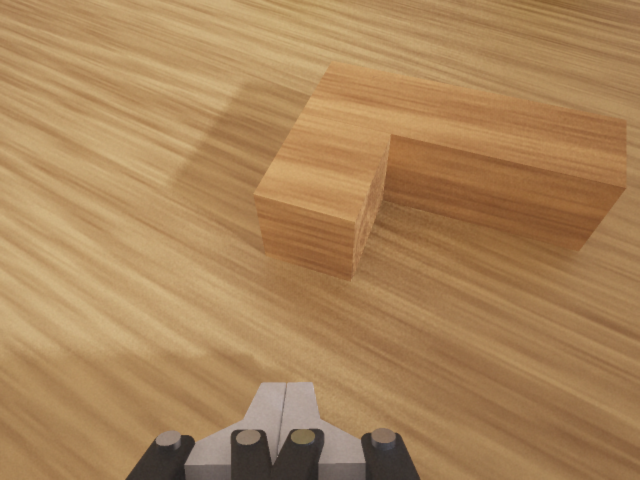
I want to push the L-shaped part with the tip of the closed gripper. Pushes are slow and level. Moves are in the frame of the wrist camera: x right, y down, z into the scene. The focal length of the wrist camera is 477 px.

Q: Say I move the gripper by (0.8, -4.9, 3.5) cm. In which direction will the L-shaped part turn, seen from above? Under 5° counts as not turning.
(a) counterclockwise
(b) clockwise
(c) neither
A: b
